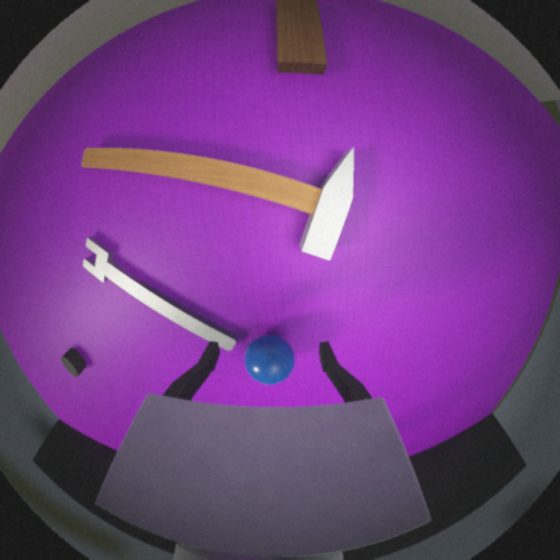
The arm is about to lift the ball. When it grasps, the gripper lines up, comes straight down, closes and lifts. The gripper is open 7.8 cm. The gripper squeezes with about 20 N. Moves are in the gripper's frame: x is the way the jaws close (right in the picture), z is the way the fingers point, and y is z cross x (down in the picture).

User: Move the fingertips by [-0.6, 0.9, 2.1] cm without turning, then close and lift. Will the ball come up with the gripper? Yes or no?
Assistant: No

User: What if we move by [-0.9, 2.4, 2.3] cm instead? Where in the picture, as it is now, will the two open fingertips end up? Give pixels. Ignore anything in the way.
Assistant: [220, 351] and [303, 352]

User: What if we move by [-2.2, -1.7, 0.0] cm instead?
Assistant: [189, 328] and [291, 330]

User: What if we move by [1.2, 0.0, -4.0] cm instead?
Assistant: [224, 385] and [346, 383]
